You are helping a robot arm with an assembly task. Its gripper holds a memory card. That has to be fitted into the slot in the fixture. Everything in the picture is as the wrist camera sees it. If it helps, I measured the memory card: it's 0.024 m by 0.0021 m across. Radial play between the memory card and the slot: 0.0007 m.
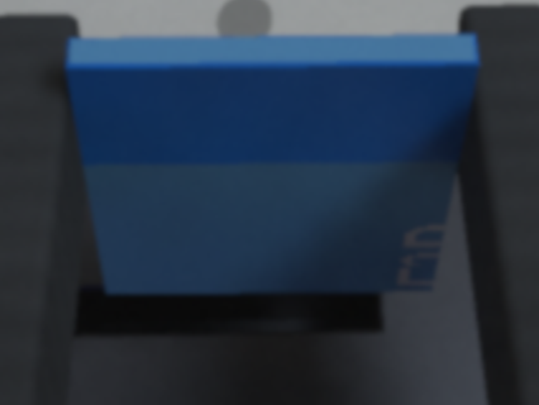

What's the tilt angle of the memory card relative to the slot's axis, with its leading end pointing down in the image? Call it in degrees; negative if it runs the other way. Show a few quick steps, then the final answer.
Leading end at (268, 280)
30 mm back along its center line: (271, 67)
If it were straight, that would be at (261, 155)
The difference has a component of 90.9 px up in the image
At about 16.49 px/mm, that's 90.9 / 16.49 = 5.5 mm
Its tail end leans asin(5.5 / 30) = 11° that way, so its leading end points down in the image
Final answer: 11

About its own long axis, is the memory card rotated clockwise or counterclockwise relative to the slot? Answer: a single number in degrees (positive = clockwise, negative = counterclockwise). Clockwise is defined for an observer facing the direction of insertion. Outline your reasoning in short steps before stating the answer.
Across its leading end, its midline runs from (107, 281) to (430, 278)
Matched to the slot, that would run from (107, 281) to (430, 278)
So it's rolled about 0°
Final answer: 0

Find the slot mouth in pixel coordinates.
(224, 309)

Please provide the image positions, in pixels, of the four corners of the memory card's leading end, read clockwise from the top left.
(108, 268), (429, 265), (431, 292), (106, 295)

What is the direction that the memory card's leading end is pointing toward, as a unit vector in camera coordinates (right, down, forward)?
[0.01, 0.65, 0.76]

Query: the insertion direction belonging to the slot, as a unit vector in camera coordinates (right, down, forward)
[0.03, 0.50, 0.87]

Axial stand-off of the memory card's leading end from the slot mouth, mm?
Can't tell exactly when looking along the axis: about 5 to 20 mm. A look from the side would settle it.

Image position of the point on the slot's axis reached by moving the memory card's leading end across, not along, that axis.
(217, 270)

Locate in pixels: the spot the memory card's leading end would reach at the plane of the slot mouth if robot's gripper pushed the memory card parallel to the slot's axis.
(271, 318)
